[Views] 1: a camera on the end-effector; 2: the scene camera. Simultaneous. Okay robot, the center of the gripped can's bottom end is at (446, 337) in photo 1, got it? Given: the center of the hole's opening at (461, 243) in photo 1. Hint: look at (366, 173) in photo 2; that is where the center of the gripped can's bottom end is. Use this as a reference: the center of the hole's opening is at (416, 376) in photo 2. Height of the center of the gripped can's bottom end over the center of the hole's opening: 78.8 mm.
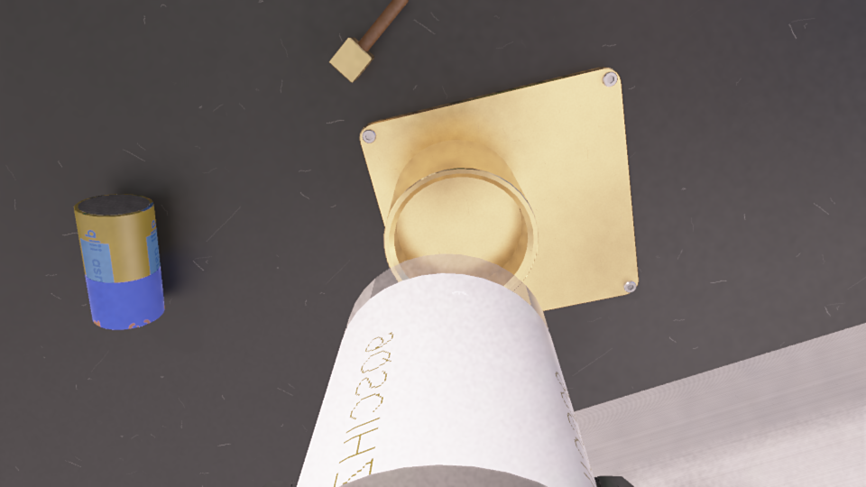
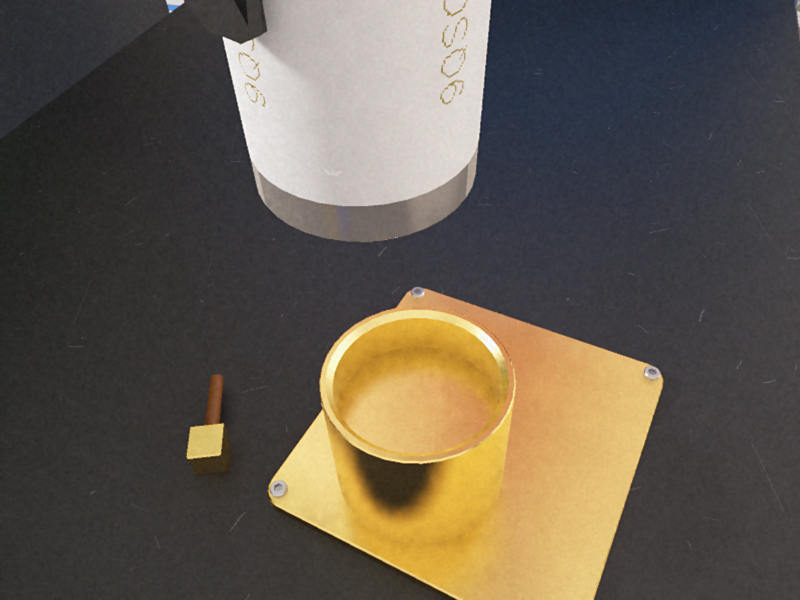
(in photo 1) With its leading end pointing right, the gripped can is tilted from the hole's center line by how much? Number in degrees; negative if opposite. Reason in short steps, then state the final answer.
Leading end at (446, 337)
30 mm back along its center line: (446, 426)
If it were straight, that would be at (449, 420)
The difference has a component of 3.7 px left
At about 4.93 px/mm, that's 3.7 / 4.93 = 0.8 mm
Its rear end leans asin(0.8 / 30) = 2° that way, so its leading end points right
Answer: 2
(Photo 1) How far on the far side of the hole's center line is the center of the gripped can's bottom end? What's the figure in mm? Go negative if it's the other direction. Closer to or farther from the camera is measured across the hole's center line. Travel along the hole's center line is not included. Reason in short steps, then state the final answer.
Photo 1: leading end at (446, 337), hole at (461, 243)
Photo 2: leading end at (366, 173), hole at (416, 376)
Let g be the gap along the axis, d the offset away from photo 1's camera, and s the offset to the right in photo 1
s ≈ -6.7 mm
In photo 1 it looks 23.5 mm out along the axis: 0.39 g + 0.92 d + 0.04 s = 23.5
In photo 2 it looks 47.5 mm out along the axis: 0.61 g - 0.47 d + 0.63 s = 47.5
Solving: g = 78.9 mm, d = -7.6 mm
Answer: -7.6
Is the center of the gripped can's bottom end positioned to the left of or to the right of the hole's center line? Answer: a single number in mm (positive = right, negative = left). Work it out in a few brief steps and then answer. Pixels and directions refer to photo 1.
Leading end at (446, 337), hole at (461, 243)
Gap along the axis ≈ 78.8 mm
Pushed straight in, it lands at (443, 228)
Its miss has a component of 16.8 px left
Scale that way ≈ 2.49 px/mm
Offset = 16.8 / 2.49 = 6.7 mm
Answer: -6.7
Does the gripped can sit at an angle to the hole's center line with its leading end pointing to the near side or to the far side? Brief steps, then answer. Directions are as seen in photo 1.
If it were straight, the gripped can would be seen about 33° from end-on
It's seen about 36° from end-on
Its rear end leans 36 - 33 = 3° to the far side, so its leading end points to the near side
Answer: Near side
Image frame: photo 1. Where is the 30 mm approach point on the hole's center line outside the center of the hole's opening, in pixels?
(464, 277)
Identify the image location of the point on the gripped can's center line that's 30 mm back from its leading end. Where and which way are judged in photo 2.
(358, 50)
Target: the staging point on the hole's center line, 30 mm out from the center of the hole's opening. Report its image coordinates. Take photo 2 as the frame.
(414, 311)
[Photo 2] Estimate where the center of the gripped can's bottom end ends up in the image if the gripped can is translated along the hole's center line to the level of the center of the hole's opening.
(385, 379)
